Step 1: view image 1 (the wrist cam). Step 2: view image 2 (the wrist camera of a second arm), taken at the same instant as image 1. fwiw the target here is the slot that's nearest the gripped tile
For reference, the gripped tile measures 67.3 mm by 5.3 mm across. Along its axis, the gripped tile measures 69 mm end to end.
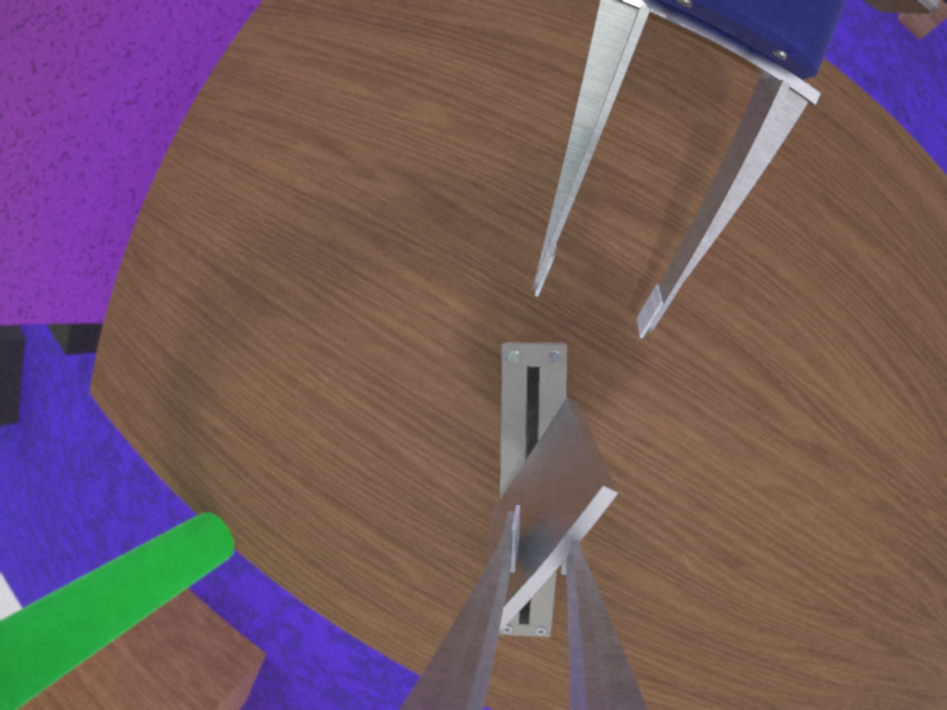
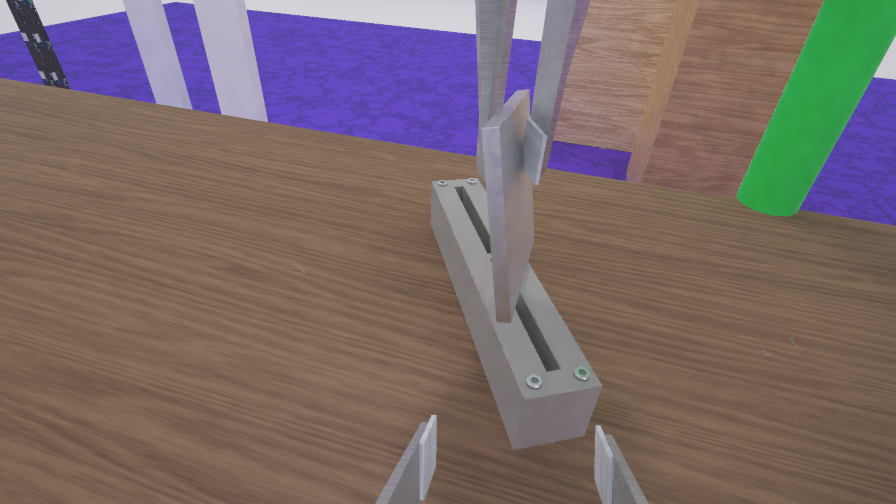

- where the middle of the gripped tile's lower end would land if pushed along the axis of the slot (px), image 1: (531, 455)
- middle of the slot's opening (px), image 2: (521, 306)
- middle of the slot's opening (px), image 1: (531, 440)
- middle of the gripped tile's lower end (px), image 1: (531, 462)

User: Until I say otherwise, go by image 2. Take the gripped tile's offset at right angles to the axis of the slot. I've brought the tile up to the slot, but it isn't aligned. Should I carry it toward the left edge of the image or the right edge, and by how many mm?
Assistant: The right edge, 3.5 mm
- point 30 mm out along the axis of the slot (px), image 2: (531, 248)

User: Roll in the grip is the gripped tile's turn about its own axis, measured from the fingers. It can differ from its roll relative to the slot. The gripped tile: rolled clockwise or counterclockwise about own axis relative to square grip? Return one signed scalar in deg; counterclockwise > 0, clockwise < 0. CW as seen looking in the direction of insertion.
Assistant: -30

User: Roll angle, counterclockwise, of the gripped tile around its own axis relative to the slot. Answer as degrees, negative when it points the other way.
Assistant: -29

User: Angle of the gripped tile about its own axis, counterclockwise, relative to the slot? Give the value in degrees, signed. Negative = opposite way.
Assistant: -29
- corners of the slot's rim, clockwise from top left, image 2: (490, 258), (501, 257), (561, 368), (546, 370)
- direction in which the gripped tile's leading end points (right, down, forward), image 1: [0.04, -0.26, 0.96]
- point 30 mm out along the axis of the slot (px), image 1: (528, 459)
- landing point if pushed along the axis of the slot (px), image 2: (514, 294)
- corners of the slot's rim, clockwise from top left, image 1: (527, 366), (539, 366), (535, 508), (523, 507)

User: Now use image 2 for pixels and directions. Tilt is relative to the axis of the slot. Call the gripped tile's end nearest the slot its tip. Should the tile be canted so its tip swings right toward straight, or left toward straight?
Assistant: Left

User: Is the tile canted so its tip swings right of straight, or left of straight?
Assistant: Right

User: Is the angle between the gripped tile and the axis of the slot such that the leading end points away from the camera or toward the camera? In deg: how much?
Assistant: toward, 7°
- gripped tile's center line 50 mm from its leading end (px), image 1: (540, 534)

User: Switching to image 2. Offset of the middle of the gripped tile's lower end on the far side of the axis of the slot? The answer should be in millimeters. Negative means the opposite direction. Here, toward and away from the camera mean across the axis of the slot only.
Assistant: 6.5

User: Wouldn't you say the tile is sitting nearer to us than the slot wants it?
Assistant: No
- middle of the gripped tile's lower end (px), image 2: (517, 275)
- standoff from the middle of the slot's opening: 10.7 mm
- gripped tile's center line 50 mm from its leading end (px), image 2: (512, 158)
